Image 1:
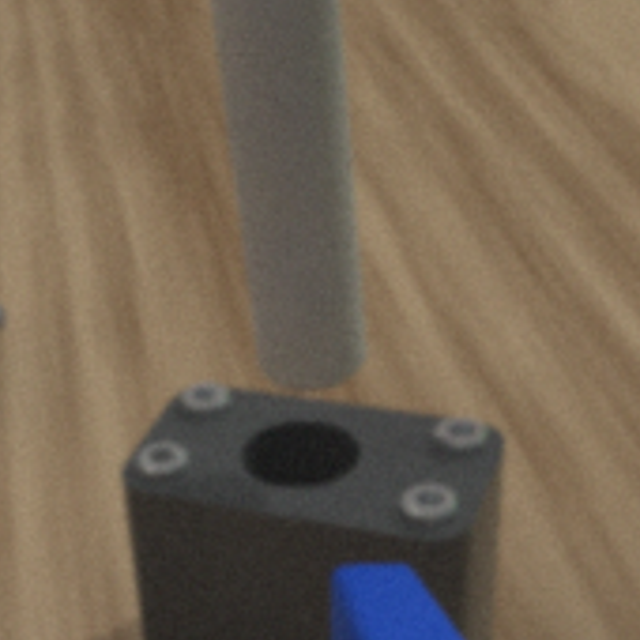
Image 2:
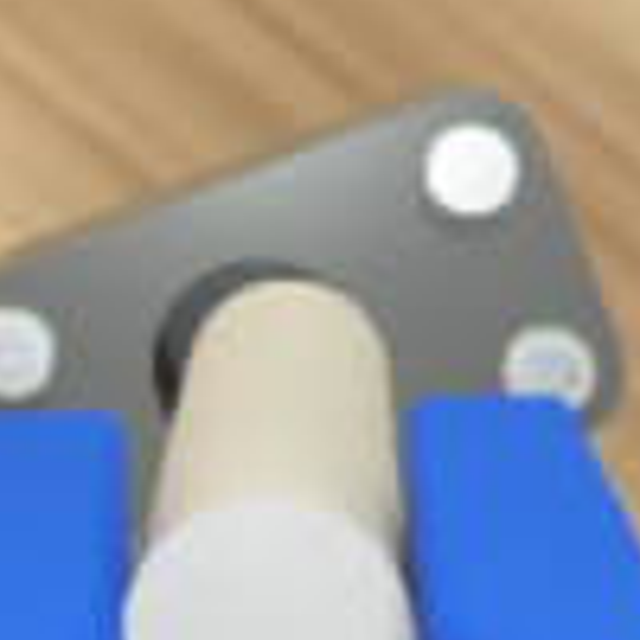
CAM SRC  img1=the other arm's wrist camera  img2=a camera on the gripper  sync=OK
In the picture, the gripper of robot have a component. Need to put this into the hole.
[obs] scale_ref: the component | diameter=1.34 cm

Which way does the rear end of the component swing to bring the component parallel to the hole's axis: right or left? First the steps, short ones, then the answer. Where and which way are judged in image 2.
Tip at (288, 376)
50 mm back along its center line: (274, 546)
If it were straight, that would be at (301, 486)
The difference has a component of 26.4 px left
At about 19.32 px/mm, that's 26.4 / 19.32 = 1.4 mm
Its rear end leans asin(1.4 / 50) = 2° that way, so its tip points right
Answer: right
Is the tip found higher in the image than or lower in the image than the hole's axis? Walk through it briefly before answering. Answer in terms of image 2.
Tip at (288, 376), hole at (259, 366)
Gap along the axis ≈ 13.8 mm
Pushed straight in, it lands at (285, 354)
Its miss has a component of 11.5 px up in the image
Scale that way ≈ 13.85 px/mm
Offset = 11.5 / 13.85 = 0.8 mm
Answer: higher
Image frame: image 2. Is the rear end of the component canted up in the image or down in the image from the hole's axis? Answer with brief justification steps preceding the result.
Tip at (288, 376)
50 mm back along its center line: (274, 546)
If it were straight, that would be at (301, 486)
The difference has a component of 60.7 px down in the image
At about 19.09 px/mm, that's 60.7 / 19.09 = 3.2 mm
Its rear end leans asin(3.2 / 50) = 4° that way, so its tip points up in the image
Answer: down
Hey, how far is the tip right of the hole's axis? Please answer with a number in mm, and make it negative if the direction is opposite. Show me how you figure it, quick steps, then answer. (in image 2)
Tip at (288, 376), hole at (259, 366)
Gap along the axis ≈ 13.8 mm
Pushed straight in, it lands at (285, 354)
Its miss has a component of 26.0 px right
Scale that way ≈ 13.94 px/mm
Offset = 26.0 / 13.94 = 1.9 mm
Answer: 1.9
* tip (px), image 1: (312, 363)
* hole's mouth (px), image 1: (300, 453)
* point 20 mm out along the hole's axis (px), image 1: (295, 318)
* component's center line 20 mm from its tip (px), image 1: (297, 218)
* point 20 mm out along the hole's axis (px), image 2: (261, 399)
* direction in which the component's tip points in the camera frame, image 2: [0.04, -0.18, 0.98]
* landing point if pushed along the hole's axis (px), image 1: (315, 455)
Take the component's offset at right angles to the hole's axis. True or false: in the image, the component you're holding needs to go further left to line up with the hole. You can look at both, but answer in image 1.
True
